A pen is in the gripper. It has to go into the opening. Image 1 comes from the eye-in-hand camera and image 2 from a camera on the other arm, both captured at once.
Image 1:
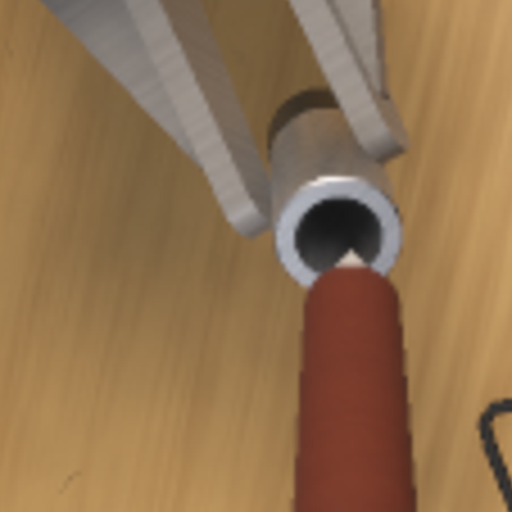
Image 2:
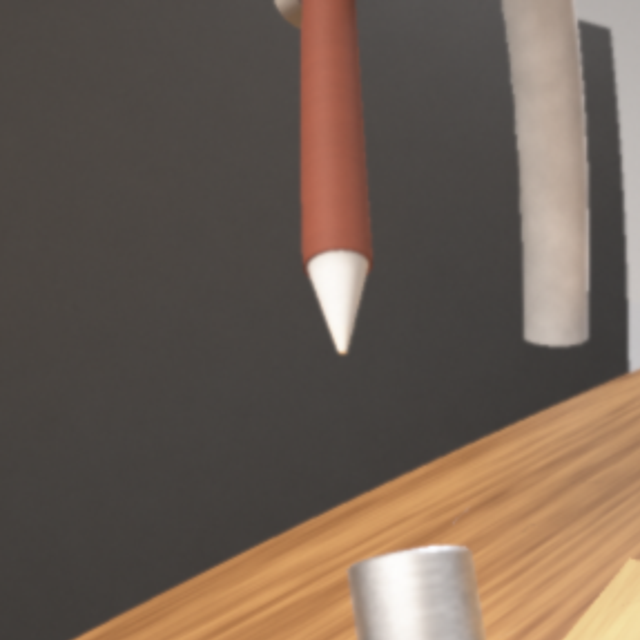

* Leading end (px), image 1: (351, 256)
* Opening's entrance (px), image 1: (339, 238)
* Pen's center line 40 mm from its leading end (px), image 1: (354, 456)
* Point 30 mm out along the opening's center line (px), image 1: (357, 346)
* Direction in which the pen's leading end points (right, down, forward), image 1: [0.02, -0.54, 0.84]
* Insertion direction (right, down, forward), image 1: [-0.05, -0.54, 0.84]
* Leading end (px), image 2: (342, 352)
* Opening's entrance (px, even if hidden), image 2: (409, 559)
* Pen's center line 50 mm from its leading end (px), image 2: (330, 76)
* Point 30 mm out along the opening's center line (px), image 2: (377, 347)
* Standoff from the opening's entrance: 0.026 m
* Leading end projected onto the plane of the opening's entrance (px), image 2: (370, 556)
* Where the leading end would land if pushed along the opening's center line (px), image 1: (335, 171)
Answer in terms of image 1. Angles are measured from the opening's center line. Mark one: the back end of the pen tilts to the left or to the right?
left
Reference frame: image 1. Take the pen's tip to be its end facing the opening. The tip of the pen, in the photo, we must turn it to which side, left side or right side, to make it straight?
left
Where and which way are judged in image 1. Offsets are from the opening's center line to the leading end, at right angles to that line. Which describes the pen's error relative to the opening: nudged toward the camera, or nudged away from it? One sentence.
It's nudged toward the camera.
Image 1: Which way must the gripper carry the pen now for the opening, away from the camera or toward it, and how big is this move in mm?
Away from the camera, 9 mm.
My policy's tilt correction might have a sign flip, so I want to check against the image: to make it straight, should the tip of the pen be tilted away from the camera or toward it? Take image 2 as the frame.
The tip should be tilted toward the camera.
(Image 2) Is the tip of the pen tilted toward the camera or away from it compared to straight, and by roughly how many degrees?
Away from the camera, 2°
